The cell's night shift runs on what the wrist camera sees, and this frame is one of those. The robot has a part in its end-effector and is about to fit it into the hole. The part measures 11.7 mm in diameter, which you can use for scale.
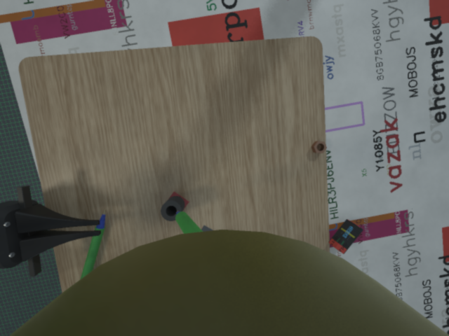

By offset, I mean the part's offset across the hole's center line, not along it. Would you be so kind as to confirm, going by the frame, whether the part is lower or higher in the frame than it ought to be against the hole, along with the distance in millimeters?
Higher, 5 mm
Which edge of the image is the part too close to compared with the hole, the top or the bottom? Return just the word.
top
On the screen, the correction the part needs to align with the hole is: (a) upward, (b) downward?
(b) downward
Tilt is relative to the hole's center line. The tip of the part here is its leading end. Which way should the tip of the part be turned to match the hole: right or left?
Right
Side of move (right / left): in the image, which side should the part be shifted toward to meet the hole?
Left
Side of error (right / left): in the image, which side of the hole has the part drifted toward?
Right
